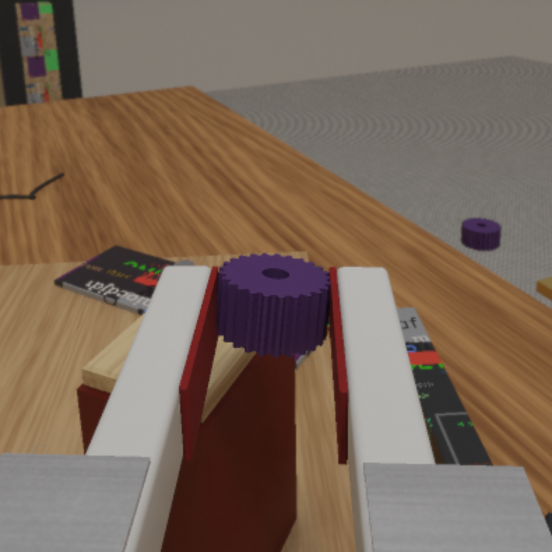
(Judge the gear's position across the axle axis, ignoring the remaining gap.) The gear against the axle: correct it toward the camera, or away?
away

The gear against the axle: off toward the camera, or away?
toward the camera

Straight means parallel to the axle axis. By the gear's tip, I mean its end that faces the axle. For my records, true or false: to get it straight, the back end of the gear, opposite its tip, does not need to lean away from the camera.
True

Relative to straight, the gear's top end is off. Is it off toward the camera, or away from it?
away

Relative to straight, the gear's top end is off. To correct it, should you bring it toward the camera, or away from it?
toward

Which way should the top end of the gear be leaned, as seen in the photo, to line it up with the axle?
Left

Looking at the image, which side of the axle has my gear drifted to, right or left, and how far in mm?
Right, 20 mm

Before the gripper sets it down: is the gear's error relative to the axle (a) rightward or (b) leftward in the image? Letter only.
a
